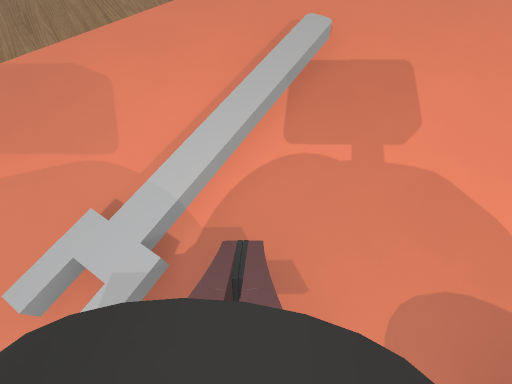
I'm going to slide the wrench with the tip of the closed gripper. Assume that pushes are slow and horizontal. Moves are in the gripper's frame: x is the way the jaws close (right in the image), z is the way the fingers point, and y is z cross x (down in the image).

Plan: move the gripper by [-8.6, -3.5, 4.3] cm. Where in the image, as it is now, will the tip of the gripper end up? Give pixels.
[84, 149]

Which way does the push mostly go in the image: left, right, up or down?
left

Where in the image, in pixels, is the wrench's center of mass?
[212, 144]

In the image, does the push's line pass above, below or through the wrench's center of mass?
Below it

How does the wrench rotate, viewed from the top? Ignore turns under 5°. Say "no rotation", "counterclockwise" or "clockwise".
clockwise
